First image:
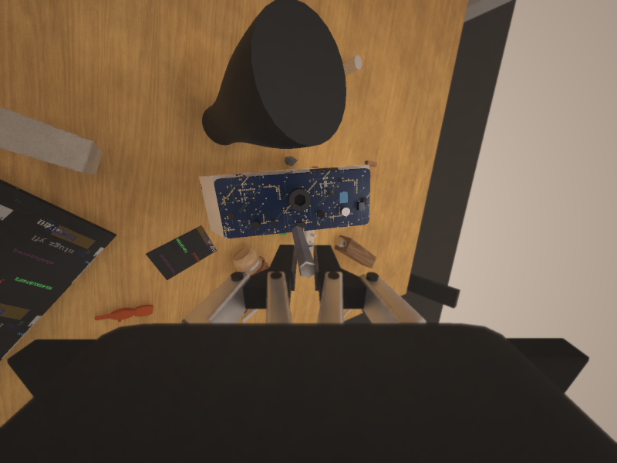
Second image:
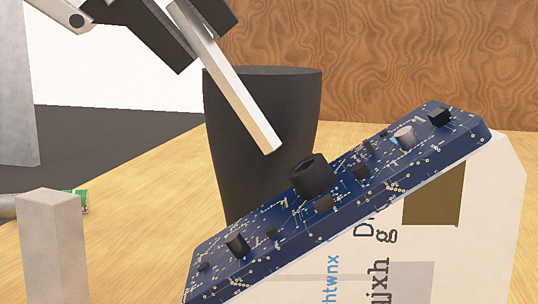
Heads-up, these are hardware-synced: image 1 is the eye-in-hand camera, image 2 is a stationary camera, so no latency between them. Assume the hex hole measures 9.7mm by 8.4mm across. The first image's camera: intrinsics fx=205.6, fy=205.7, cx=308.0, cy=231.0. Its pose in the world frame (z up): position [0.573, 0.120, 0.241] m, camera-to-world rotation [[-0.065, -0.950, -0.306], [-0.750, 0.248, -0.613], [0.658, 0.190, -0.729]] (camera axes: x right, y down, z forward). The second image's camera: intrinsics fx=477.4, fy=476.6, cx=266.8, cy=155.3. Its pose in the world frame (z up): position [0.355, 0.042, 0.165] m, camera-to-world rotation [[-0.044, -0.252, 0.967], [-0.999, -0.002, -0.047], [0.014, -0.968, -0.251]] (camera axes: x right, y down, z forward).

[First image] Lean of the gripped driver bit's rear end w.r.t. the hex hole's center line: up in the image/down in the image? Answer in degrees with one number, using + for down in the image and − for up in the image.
0
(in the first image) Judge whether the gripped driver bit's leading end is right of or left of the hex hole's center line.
Left
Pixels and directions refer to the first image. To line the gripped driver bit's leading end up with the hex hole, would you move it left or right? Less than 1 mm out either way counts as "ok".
Right
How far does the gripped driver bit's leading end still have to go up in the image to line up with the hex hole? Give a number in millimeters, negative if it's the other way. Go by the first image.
20.5
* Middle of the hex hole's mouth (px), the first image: (300, 200)
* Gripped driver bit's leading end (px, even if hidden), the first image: (297, 231)
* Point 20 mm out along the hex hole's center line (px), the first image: (302, 204)
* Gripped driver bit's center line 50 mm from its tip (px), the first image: (304, 259)
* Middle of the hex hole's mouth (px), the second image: (304, 165)
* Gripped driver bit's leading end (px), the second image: (273, 149)
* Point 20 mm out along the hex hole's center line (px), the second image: (278, 126)
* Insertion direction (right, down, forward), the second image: [0.54, 0.81, 0.23]
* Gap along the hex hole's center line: 17.9 mm
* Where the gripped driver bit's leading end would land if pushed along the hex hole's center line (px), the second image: (298, 187)
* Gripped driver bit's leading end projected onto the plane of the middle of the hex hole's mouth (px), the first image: (295, 224)
